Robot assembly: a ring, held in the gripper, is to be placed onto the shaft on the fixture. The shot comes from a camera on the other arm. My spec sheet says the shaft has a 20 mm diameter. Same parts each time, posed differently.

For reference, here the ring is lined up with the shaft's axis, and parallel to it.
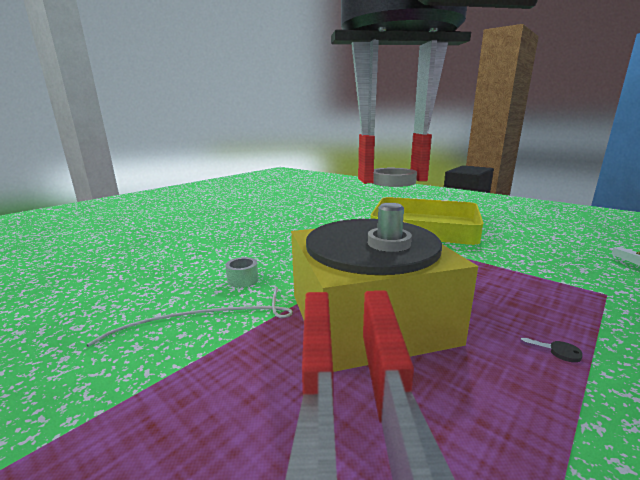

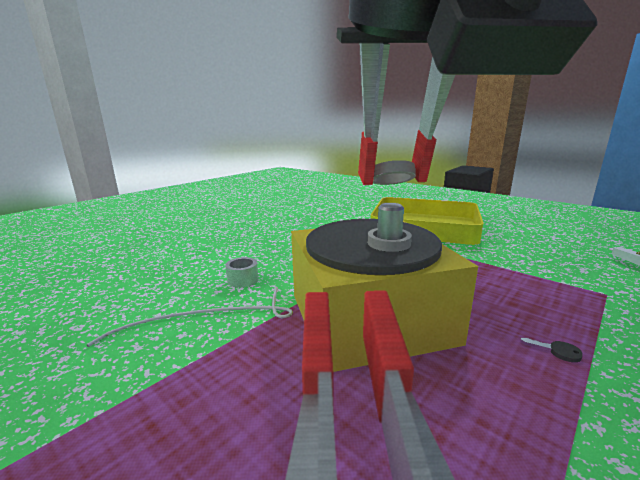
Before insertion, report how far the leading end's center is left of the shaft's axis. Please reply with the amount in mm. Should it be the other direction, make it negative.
0.3
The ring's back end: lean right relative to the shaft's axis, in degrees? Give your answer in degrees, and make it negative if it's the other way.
-7.4
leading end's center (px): (392, 178)
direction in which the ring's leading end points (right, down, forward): [0.05, 0.99, -0.12]

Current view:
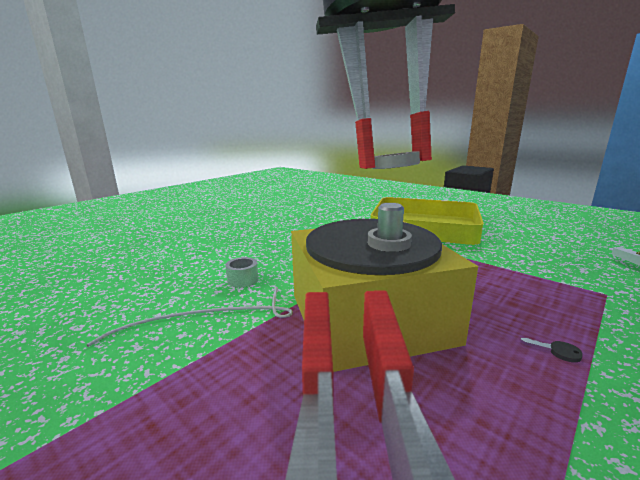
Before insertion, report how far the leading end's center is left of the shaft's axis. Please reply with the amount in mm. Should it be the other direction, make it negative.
-1.4
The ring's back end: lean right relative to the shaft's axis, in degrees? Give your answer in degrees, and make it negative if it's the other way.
-7.4
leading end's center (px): (395, 165)
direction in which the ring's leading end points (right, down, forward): [0.12, 0.96, 0.25]
